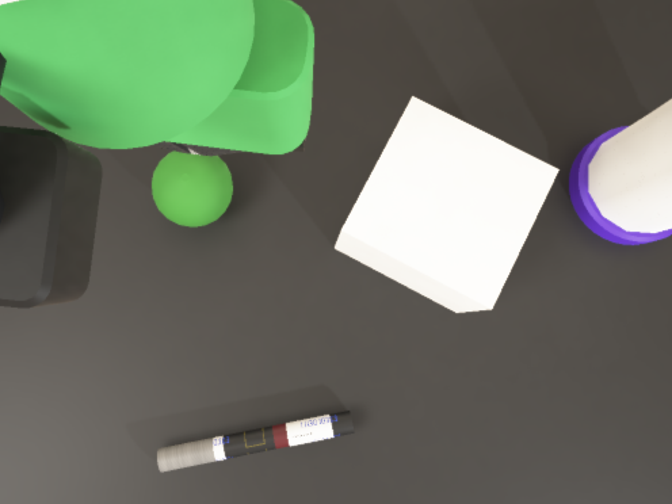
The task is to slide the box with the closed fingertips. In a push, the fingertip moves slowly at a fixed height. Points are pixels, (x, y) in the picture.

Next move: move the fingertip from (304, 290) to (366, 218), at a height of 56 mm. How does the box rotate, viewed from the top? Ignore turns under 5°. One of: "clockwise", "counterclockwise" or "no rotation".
clockwise
